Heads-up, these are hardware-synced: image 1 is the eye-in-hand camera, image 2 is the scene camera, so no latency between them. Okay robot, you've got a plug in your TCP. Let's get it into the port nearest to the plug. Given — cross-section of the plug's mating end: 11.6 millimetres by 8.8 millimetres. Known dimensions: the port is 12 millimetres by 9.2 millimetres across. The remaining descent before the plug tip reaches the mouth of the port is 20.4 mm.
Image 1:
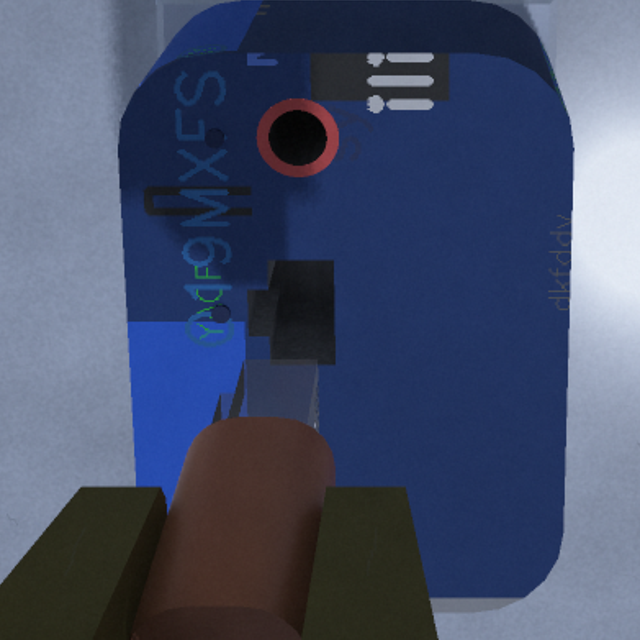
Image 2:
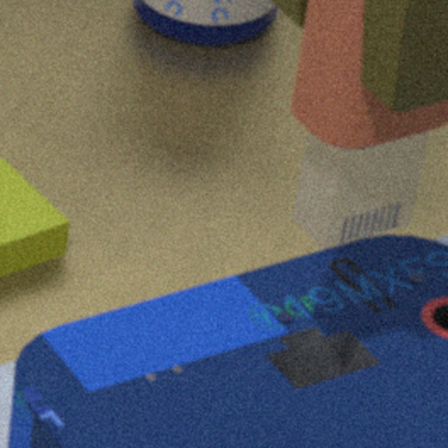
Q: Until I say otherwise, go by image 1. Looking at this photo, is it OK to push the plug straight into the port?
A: Yes. It's lined up and straight, so guide it straight in.
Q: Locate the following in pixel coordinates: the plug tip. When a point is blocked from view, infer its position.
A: x=282, y=416
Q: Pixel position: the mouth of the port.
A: x=301, y=313
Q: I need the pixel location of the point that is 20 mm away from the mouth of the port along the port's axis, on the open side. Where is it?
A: x=282, y=412
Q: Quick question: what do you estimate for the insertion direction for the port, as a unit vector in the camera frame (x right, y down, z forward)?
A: [0.00, -0.23, 0.97]
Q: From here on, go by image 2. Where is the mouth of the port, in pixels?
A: x=322, y=359
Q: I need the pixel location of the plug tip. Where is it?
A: x=350, y=222
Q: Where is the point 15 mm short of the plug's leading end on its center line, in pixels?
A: x=372, y=112
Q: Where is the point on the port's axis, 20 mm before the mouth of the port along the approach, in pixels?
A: x=350, y=225
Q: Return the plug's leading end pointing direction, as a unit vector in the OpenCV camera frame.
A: [0.00, 0.73, 0.68]
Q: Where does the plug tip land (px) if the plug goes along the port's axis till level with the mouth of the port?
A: x=322, y=360
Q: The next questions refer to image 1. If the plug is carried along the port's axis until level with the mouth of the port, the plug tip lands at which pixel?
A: x=302, y=314
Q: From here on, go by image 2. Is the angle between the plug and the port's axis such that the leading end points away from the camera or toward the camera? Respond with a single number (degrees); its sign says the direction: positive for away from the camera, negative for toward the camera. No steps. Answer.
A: 0
